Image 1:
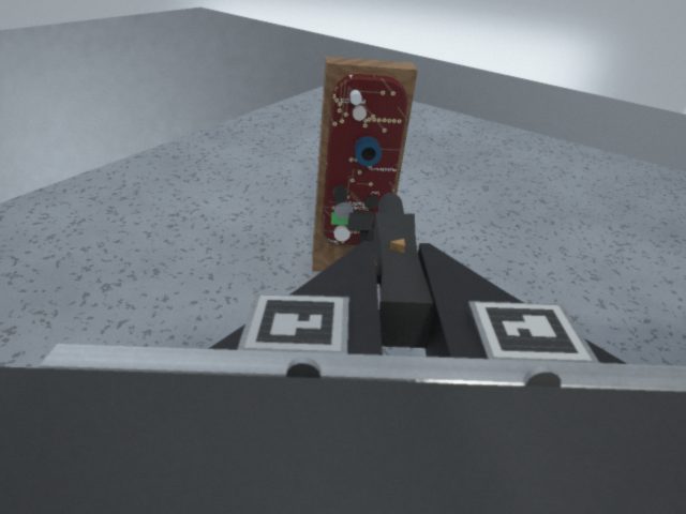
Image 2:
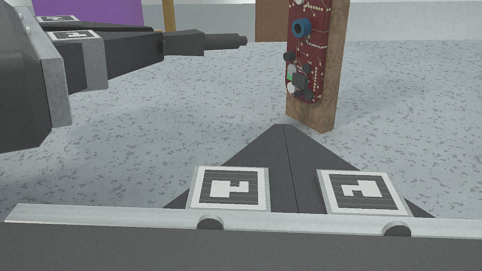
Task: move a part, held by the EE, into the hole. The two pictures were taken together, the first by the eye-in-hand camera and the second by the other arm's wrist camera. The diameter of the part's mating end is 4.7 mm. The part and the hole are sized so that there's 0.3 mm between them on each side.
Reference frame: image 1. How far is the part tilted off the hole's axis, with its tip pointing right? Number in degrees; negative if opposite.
+4
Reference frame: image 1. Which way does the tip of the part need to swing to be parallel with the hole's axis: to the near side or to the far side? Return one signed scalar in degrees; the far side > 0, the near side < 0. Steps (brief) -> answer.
Tip at [389, 199]
50 mm back along its center line: [399, 275]
If it were straight, that would be at [421, 298]
The difference has a component of 26.3 px to the near side
At about 3.28 px/mm, that's 26.3 / 3.28 = 8.0 mm
Its tail end leans asin(8.0 / 50) = 9° that way, so its tip points to the far side
Answer: -9
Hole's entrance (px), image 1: [368, 154]
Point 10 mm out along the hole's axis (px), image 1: [371, 165]
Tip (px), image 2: [245, 40]
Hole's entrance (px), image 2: [297, 28]
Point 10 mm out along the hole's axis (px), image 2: [284, 31]
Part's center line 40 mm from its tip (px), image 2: [168, 43]
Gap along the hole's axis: 37.9 mm
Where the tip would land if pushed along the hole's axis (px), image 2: [300, 27]
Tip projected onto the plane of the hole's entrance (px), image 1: [374, 152]
